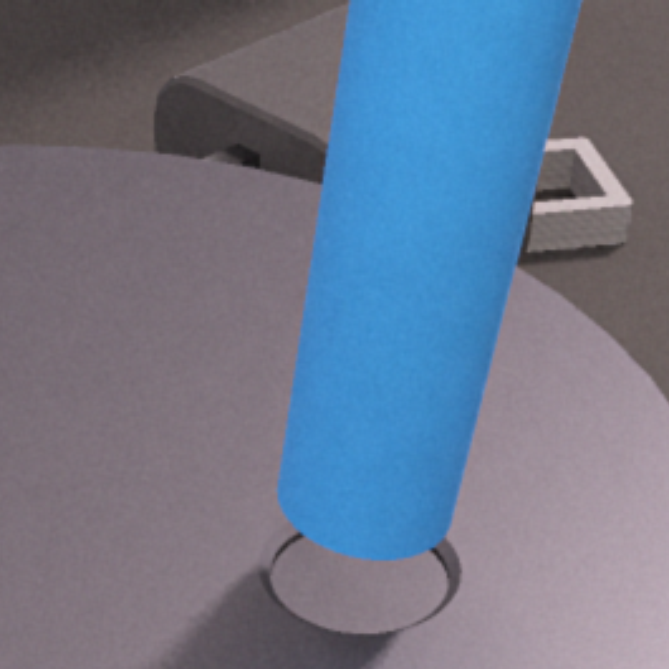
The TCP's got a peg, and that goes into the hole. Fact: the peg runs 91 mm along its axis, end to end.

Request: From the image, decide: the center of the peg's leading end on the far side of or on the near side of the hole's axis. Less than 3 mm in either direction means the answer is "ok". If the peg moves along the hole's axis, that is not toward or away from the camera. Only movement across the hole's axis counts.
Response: ok

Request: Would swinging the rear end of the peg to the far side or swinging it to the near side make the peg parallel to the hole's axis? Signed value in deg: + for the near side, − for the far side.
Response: -1.0

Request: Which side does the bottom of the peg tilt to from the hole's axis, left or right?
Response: left

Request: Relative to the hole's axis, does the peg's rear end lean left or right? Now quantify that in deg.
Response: 7.2 degrees right
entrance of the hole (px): (360, 567)
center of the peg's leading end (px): (365, 501)
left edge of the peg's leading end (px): (277, 487)
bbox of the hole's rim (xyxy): [270, 511, 449, 626]
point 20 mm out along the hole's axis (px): (368, 359)
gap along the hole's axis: 7 mm
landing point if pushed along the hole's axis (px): (362, 567)
